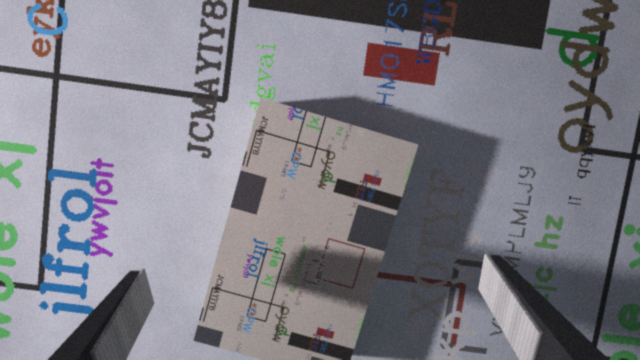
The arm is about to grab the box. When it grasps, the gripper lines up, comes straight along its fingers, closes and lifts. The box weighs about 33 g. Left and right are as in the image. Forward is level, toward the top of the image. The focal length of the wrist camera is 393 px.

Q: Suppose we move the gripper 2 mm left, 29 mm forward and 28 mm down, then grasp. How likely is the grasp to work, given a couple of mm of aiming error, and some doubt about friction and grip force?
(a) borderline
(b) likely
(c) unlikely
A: a

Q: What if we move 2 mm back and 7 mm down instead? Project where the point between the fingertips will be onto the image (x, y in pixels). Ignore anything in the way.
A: (316, 278)

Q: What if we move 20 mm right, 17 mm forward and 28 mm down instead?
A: (367, 212)

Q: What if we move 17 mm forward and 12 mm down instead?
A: (316, 221)
